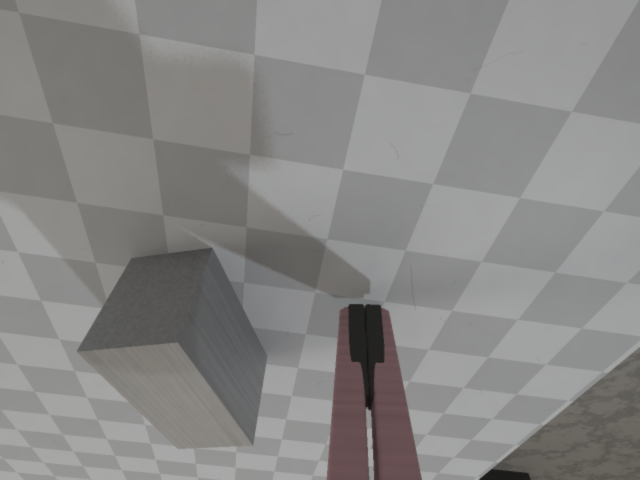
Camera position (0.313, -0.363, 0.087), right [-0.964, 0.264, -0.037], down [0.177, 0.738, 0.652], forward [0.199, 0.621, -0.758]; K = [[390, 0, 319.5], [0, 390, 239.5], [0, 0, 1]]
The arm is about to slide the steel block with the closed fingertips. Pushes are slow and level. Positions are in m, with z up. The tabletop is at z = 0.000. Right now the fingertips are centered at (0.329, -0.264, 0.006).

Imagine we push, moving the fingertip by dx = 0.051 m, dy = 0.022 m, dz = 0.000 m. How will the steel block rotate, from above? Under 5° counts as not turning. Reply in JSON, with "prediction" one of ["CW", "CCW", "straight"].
{"prediction": "CW"}

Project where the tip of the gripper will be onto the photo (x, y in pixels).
(243, 366)

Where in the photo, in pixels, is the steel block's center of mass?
(194, 354)

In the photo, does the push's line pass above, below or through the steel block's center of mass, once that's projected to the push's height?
Below it

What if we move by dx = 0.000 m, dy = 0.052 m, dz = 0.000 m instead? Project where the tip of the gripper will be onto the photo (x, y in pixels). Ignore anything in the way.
(388, 392)

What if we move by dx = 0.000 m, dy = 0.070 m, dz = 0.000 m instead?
(395, 412)
